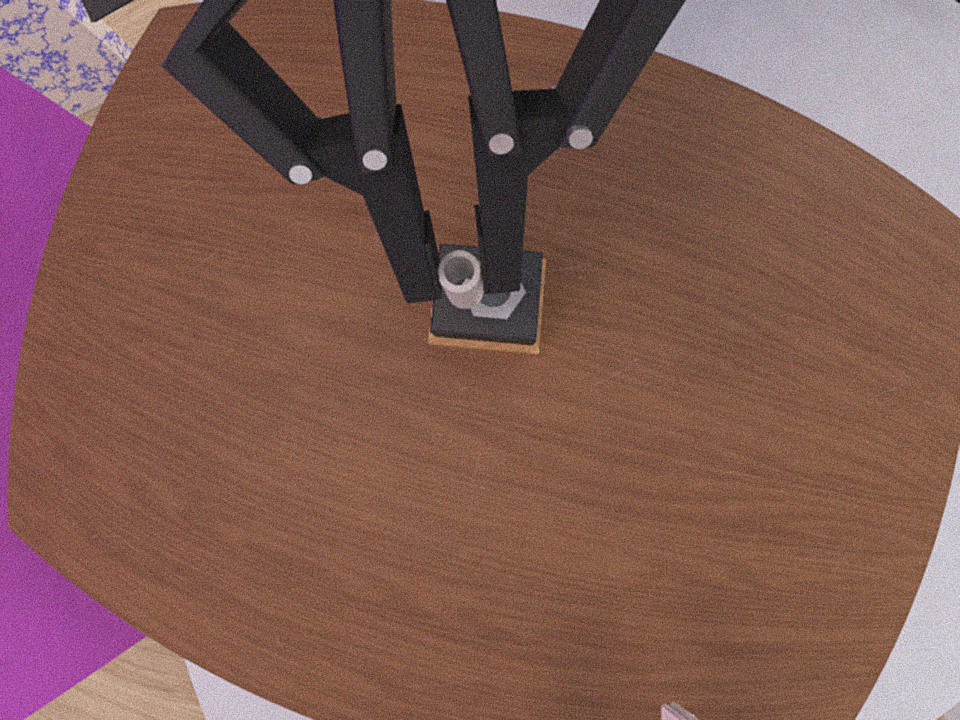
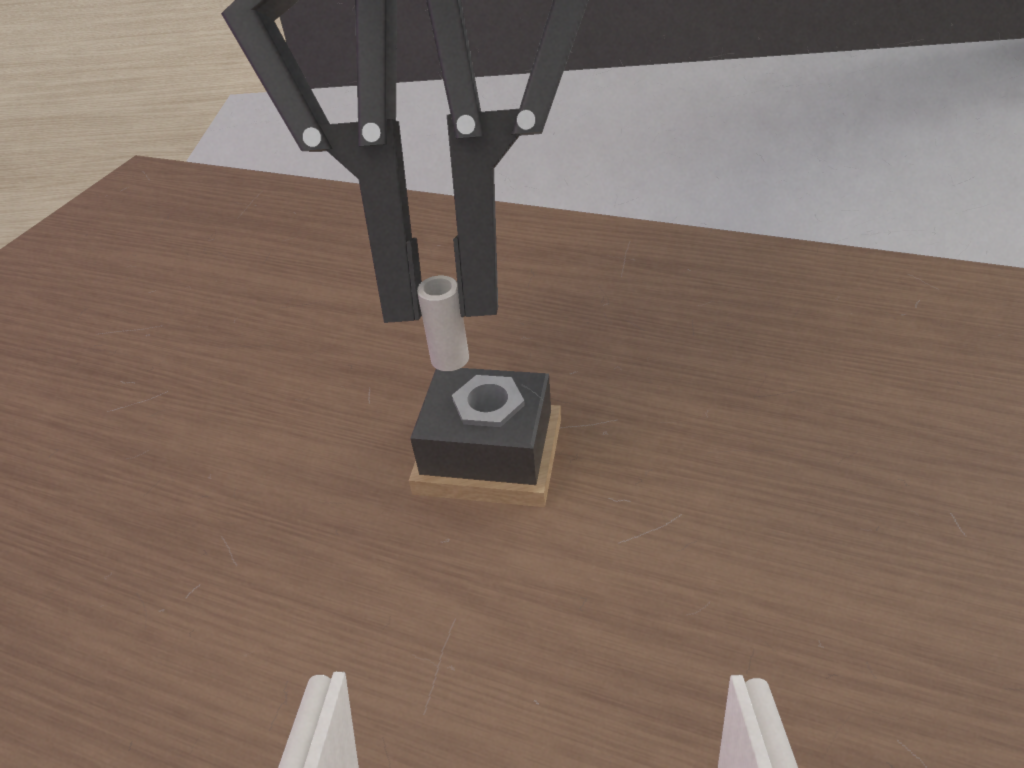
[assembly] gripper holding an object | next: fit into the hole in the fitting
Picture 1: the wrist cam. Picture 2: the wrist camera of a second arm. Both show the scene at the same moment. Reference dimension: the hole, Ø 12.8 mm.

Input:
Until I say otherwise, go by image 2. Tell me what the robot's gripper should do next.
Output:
Shift the object 9.5 mm right and 2.7 mm away from the camera. Then slide it straight in.
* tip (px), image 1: (465, 290)
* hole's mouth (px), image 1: (493, 289)
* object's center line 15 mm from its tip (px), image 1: (461, 280)
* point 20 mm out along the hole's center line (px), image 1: (493, 276)
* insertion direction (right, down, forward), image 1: [0.03, 0.05, 1.00]
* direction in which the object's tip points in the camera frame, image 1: [0.03, 0.05, 1.00]
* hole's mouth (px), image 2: (487, 397)
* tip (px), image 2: (450, 358)
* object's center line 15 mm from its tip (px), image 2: (443, 318)
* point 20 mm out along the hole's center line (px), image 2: (481, 349)
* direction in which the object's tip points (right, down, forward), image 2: [0.07, 0.72, 0.69]
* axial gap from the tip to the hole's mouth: 20.8 mm
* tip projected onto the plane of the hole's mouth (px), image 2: (458, 408)
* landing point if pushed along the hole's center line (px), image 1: (468, 302)
